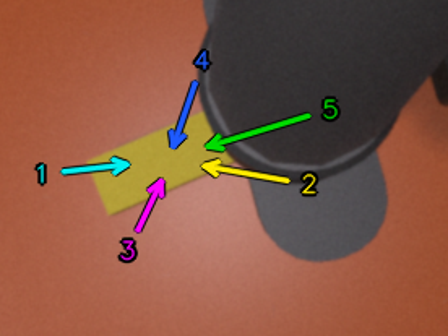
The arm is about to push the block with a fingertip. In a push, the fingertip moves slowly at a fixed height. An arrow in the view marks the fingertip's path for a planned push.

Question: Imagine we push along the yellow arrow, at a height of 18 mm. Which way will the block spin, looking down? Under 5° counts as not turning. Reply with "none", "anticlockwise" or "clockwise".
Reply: anticlockwise
